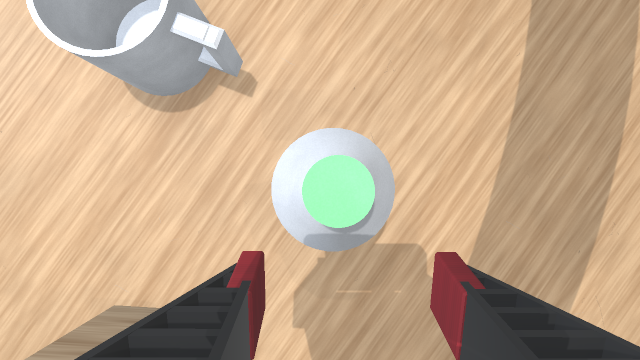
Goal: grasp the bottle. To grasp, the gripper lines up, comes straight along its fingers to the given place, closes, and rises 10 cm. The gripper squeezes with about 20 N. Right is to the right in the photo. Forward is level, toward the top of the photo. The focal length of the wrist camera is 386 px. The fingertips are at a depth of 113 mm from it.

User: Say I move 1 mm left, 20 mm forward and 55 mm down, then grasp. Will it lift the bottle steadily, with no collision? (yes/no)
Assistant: yes

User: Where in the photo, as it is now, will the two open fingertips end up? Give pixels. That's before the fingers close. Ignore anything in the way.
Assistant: [279, 203] and [391, 204]

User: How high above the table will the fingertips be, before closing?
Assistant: 126 mm
